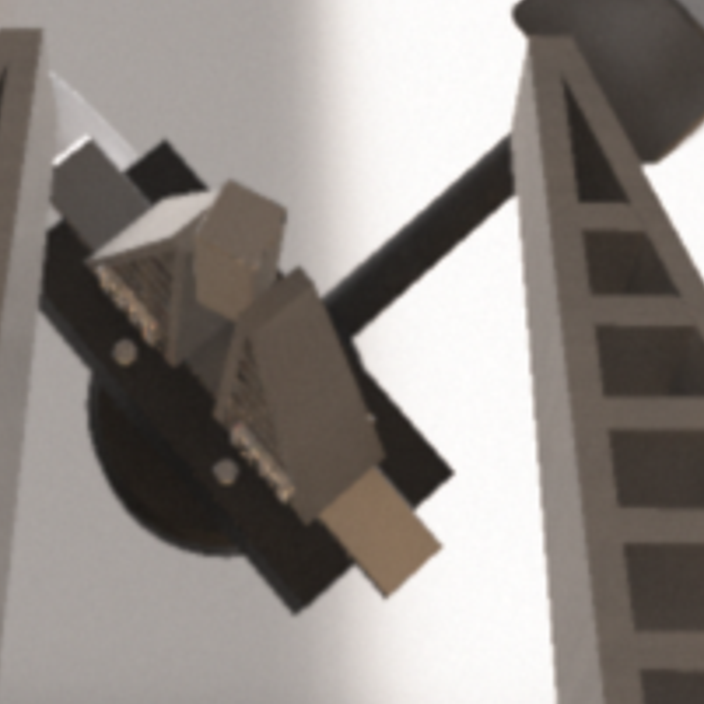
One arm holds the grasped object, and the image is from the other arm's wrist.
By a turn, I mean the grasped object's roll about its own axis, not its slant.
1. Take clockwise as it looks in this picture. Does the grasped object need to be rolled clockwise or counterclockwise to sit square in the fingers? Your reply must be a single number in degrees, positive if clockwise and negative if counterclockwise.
21
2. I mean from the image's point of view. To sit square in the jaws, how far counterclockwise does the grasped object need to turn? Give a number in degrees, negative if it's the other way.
-21
